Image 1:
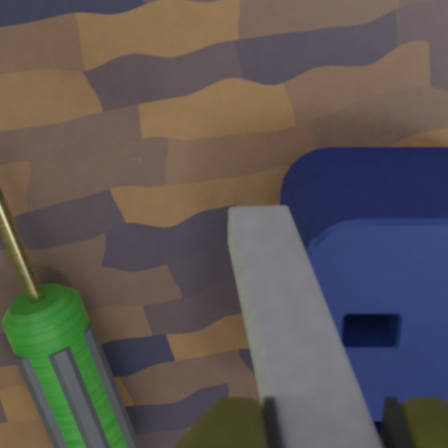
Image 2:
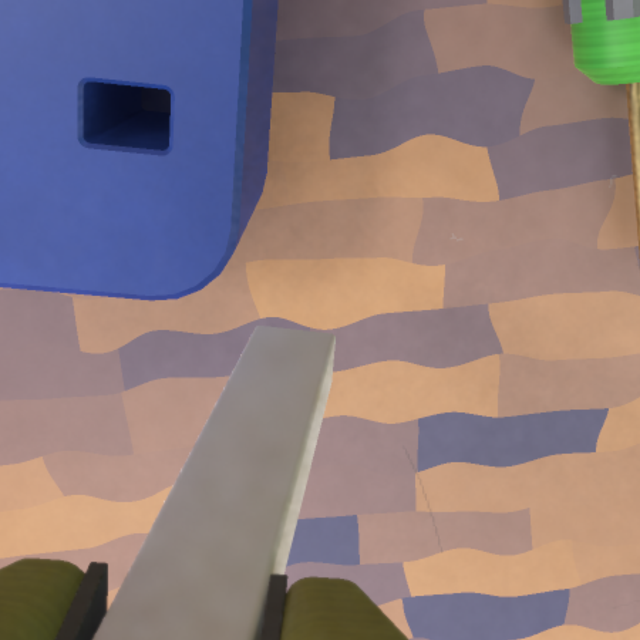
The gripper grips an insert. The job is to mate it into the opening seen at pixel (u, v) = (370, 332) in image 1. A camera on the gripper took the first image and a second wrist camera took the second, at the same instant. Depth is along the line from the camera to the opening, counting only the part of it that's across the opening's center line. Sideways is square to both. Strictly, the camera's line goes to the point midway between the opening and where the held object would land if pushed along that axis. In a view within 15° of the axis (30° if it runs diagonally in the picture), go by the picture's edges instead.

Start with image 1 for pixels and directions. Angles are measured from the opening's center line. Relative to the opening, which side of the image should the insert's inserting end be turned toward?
Right
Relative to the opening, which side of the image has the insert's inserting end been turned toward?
Left
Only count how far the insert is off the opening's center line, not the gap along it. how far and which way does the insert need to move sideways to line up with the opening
15.3 mm right
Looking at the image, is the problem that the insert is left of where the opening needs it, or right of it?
It's left of it.
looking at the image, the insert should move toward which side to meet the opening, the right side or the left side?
the right side
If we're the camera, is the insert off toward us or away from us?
toward us
